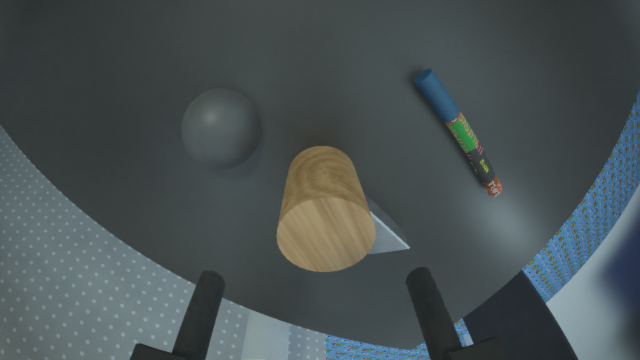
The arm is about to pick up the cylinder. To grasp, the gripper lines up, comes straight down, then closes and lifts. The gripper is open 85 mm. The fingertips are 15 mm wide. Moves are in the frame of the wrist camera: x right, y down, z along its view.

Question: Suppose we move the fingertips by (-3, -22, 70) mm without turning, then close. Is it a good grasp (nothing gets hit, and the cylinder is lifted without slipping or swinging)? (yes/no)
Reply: yes

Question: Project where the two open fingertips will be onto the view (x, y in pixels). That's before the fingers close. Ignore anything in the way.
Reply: (254, 214) and (371, 212)

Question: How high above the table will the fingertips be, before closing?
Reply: 34 mm

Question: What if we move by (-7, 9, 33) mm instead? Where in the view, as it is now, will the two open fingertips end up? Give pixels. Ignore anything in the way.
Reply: (235, 272) and (375, 271)

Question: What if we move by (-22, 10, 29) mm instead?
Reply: (210, 274) and (351, 277)

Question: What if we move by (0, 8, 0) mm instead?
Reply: (226, 295) and (404, 292)

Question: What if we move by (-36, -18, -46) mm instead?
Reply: (91, 261) and (337, 288)

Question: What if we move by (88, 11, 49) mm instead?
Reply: (386, 267) and (486, 253)

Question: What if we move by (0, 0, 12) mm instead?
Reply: (233, 271) and (398, 269)

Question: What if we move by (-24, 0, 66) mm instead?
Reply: (226, 243) and (343, 244)

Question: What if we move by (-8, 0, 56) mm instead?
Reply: (243, 248) and (367, 247)
